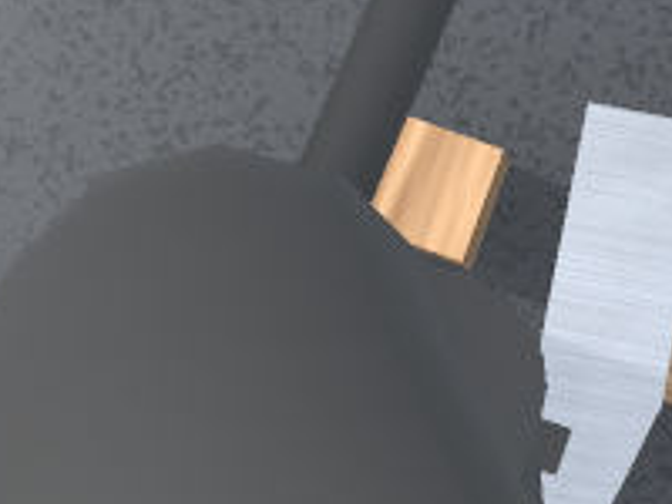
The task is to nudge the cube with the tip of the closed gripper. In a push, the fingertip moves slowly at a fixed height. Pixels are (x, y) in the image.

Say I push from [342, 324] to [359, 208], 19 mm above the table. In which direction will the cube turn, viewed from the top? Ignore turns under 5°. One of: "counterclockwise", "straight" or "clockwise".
clockwise

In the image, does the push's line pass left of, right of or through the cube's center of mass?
Left of it

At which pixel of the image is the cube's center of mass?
[432, 191]
